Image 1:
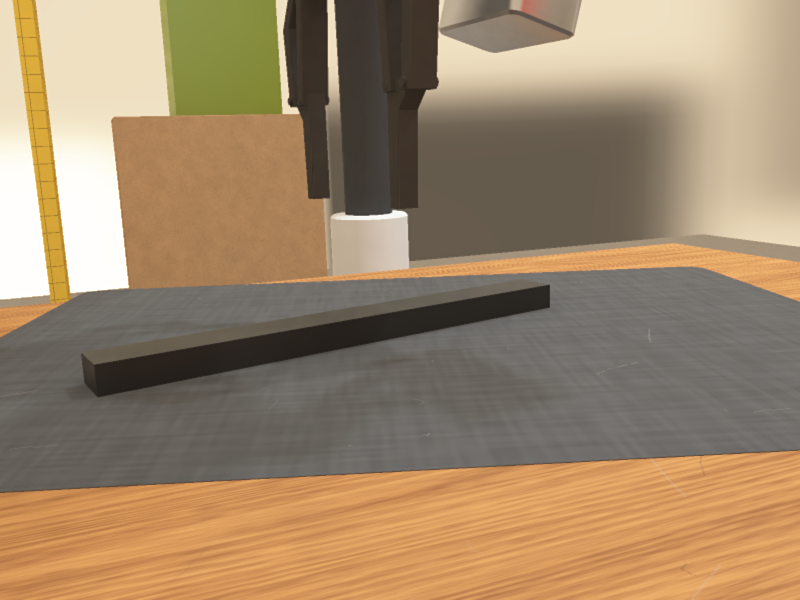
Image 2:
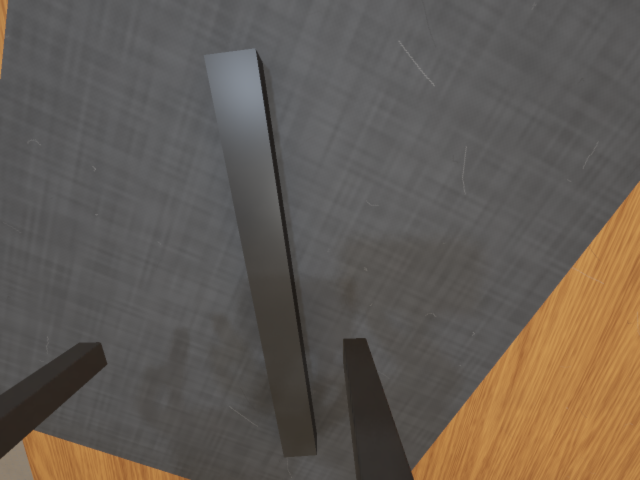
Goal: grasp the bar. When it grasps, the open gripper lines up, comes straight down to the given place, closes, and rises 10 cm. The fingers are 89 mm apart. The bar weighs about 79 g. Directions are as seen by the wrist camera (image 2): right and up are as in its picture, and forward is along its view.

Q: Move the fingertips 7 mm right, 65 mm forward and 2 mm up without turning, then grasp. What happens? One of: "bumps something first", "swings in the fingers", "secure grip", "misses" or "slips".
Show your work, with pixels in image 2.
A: Open fingertips: (205, 303) and (344, 300)
Their height above the table: 6 mm
Way in: clear.
The fingers overlap it by 8 mm from their tips.
Width at the pads: 24 mm
Once gripped, the pads press on it about 5° from head-on.
Weight: about 79 g
Center of mass: (275, 294), 6 mm horizontally from the middle of where it's gripped
The pads can hold that.
Answer: secure grip

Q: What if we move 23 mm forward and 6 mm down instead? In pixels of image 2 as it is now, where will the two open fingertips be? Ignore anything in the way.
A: (147, 342) and (338, 340)

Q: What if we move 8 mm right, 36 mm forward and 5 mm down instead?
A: (180, 330) and (350, 328)

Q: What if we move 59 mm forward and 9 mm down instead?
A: (189, 323) and (333, 321)

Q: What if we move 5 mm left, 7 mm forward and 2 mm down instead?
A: (108, 350) and (329, 347)

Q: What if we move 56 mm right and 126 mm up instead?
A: (253, 16) and (494, 8)

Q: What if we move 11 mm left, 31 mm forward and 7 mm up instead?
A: (137, 311) and (314, 308)

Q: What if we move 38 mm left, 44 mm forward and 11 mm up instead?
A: (106, 297) and (266, 294)
